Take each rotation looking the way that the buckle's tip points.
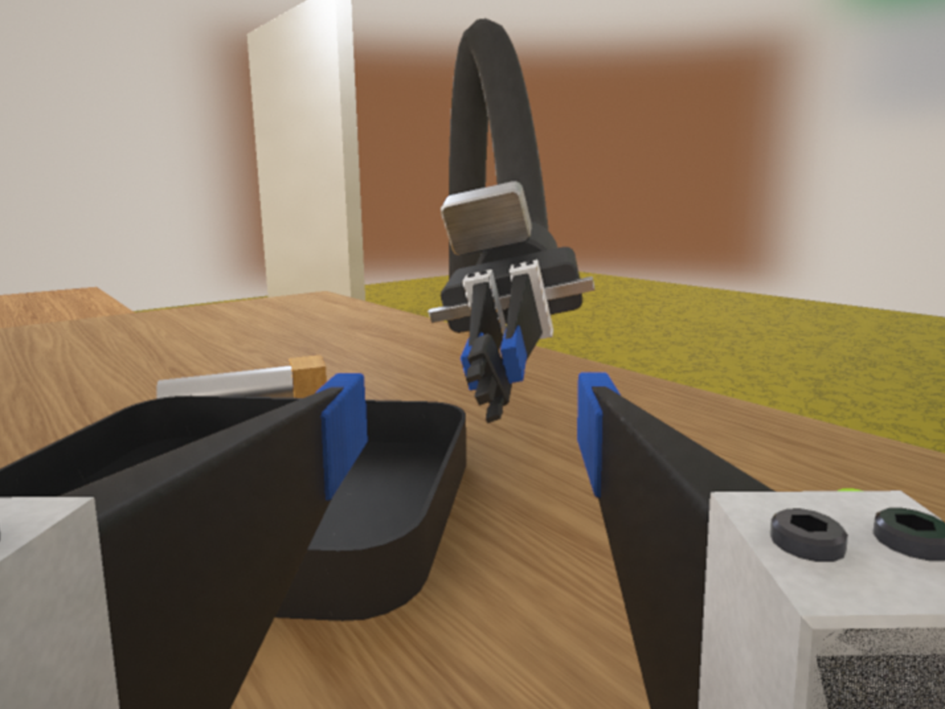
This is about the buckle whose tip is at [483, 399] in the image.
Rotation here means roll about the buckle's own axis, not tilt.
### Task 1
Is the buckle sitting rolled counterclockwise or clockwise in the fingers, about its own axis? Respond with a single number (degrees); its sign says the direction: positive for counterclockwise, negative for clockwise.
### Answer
-10
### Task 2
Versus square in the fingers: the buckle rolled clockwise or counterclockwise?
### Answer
clockwise
